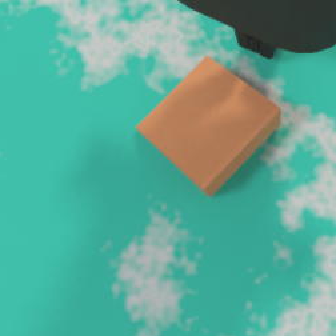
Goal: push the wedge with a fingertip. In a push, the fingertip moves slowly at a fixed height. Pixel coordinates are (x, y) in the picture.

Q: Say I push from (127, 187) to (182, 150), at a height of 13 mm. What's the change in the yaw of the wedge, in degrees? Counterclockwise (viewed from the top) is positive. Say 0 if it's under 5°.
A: 0
